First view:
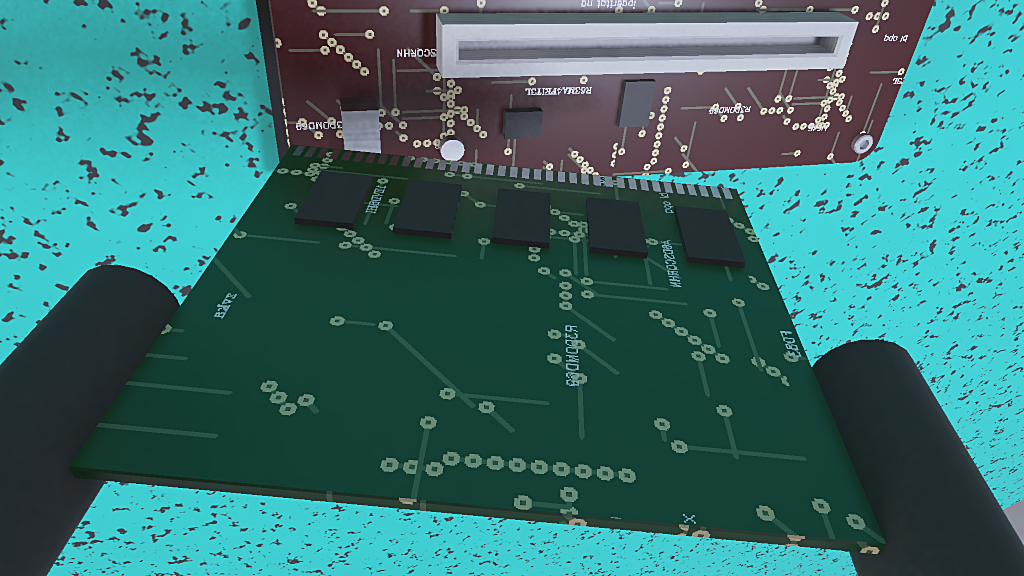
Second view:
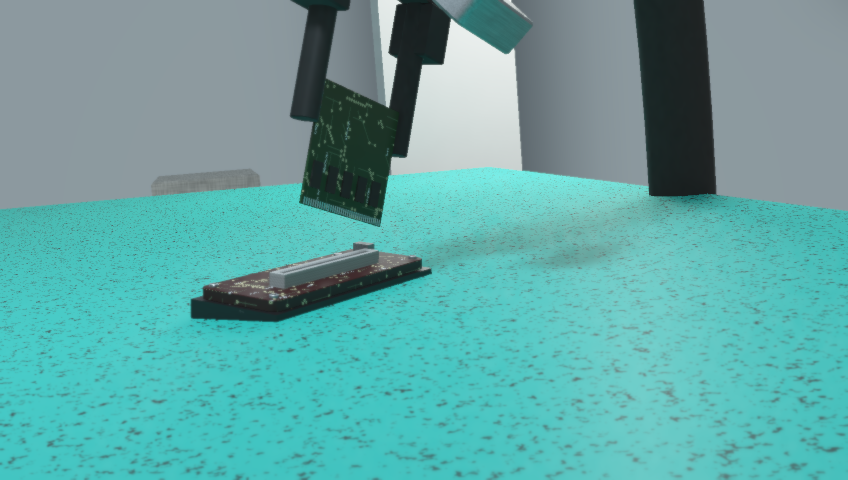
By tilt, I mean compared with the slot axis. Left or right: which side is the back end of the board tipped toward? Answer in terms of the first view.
Left
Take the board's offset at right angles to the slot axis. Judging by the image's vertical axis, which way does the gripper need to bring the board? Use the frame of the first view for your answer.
Up
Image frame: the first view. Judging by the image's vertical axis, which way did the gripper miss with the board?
Down
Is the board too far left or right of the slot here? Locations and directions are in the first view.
left
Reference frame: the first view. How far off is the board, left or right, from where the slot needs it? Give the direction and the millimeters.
33 mm left
